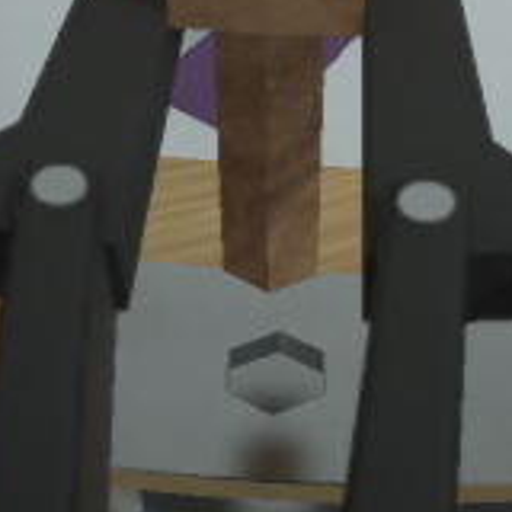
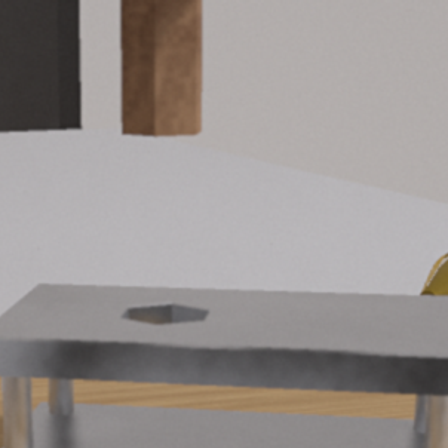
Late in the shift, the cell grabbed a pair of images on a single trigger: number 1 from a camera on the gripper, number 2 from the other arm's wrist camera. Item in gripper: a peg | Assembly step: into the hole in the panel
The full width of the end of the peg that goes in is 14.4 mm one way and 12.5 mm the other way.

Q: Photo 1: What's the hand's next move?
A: It's lined up and straight, so slide it straight in.
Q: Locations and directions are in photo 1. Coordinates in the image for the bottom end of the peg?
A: [271, 254]
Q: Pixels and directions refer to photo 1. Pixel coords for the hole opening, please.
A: [275, 371]
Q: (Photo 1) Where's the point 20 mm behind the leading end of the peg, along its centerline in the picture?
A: [271, 157]
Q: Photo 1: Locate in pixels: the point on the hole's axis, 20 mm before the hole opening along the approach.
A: [275, 299]
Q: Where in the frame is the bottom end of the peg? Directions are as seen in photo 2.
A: [162, 133]
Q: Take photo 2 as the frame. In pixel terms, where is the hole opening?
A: [164, 313]
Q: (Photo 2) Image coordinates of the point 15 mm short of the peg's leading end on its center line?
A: [161, 40]
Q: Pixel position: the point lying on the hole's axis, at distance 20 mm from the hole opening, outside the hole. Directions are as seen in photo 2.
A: [164, 198]
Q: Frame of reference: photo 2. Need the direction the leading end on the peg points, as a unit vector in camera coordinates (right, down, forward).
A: [0.01, 0.97, 0.26]
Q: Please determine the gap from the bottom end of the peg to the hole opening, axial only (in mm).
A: 31 mm
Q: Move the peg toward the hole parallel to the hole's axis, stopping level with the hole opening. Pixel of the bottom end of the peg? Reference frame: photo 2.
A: [162, 313]
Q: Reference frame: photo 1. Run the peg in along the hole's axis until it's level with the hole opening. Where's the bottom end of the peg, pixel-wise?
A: [272, 371]
